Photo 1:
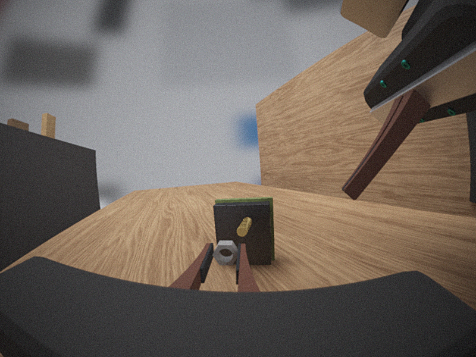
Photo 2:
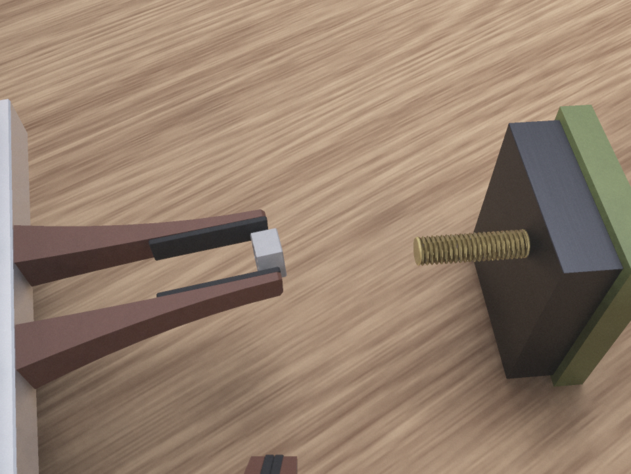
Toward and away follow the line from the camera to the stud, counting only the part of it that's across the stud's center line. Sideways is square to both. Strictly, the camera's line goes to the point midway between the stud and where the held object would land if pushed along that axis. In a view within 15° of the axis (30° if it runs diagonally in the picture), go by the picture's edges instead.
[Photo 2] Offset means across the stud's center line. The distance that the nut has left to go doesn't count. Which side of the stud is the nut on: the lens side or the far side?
the far side
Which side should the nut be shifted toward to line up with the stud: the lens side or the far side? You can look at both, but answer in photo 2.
the lens side
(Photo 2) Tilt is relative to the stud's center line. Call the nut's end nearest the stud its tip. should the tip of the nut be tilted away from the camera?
no
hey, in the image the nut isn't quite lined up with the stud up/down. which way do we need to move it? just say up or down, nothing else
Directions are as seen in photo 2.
down
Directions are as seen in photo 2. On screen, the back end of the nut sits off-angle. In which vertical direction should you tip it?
Up
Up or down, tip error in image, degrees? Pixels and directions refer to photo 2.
Up 8°
